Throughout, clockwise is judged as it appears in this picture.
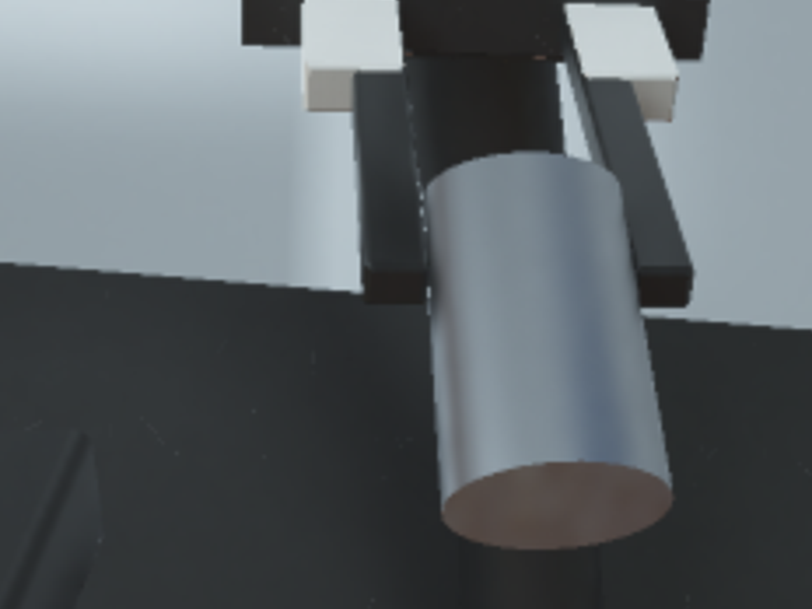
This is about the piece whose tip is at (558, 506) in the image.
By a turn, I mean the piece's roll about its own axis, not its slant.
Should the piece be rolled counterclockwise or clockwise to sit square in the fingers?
Clockwise
